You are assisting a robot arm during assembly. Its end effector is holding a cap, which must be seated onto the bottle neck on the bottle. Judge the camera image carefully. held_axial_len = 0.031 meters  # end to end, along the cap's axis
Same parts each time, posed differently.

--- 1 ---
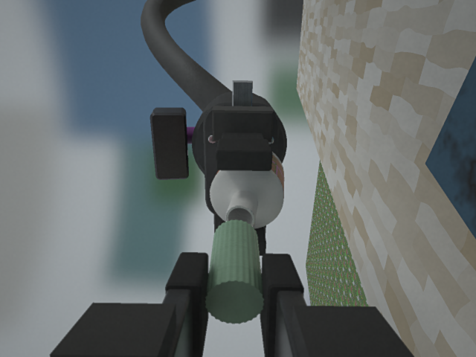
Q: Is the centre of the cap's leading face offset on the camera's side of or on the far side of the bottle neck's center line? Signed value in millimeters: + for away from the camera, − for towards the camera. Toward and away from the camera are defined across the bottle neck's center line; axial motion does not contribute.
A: +1.6

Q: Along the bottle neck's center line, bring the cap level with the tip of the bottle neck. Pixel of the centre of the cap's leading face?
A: (240, 222)

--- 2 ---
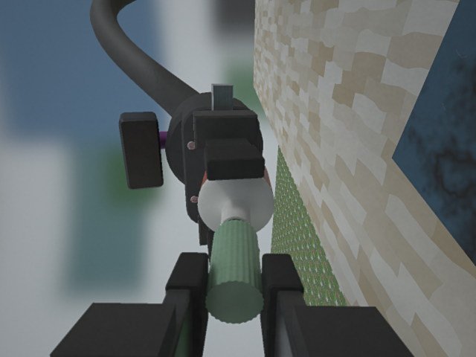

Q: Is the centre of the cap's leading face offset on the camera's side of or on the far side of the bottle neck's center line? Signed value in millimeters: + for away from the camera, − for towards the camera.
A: 0.0

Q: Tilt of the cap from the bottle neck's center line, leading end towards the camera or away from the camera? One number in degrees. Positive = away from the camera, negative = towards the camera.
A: 0.0

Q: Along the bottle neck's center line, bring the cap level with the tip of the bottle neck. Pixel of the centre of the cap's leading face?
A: (235, 229)

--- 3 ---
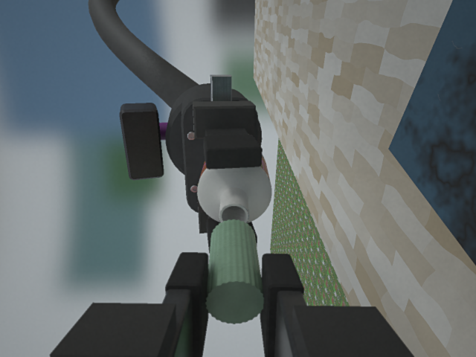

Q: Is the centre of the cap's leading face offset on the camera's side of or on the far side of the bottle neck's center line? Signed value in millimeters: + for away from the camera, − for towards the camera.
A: +2.0

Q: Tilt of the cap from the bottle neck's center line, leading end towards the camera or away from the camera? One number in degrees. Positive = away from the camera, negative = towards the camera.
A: +1.0

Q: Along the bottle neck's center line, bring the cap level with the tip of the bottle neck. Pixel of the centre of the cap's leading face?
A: (233, 220)

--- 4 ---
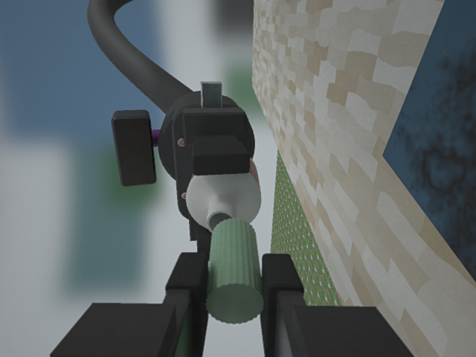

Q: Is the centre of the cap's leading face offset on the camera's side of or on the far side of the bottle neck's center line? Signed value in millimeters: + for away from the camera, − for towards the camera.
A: -0.7

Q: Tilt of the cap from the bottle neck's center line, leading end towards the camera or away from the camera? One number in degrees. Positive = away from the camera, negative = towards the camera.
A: -2.6

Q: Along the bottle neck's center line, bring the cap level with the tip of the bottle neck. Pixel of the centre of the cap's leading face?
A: (234, 223)

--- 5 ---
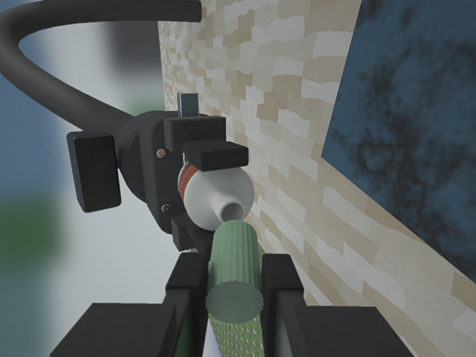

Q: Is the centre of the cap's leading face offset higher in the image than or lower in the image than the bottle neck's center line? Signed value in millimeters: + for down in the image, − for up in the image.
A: +2.7

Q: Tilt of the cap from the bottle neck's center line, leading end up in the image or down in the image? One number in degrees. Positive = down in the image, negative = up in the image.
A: -6.7

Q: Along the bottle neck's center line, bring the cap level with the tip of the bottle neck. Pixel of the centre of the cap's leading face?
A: (224, 220)

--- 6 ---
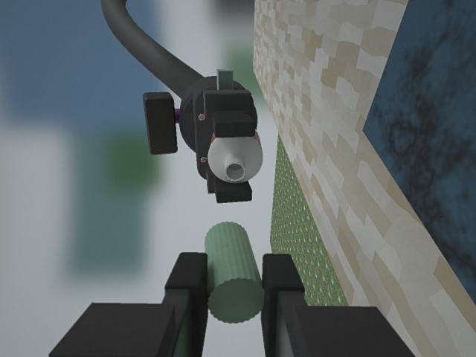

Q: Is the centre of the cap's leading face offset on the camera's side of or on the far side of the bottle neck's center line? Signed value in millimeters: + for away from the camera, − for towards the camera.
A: -1.1

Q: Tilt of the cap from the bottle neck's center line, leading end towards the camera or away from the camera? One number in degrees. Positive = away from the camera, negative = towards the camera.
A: +5.7

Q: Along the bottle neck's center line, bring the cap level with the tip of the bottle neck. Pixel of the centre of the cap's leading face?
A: (230, 169)

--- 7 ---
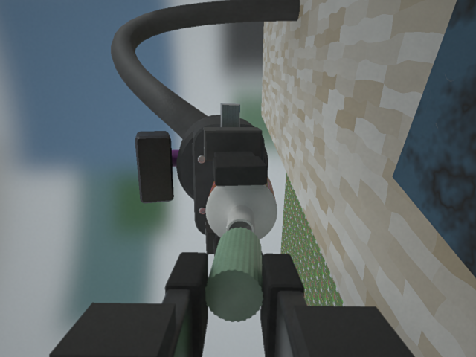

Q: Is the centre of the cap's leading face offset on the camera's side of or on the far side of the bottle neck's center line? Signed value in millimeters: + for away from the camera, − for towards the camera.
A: -0.3

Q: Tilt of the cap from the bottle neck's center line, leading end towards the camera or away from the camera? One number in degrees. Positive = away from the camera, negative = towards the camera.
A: +5.8

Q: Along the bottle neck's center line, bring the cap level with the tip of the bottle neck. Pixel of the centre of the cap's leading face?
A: (240, 231)
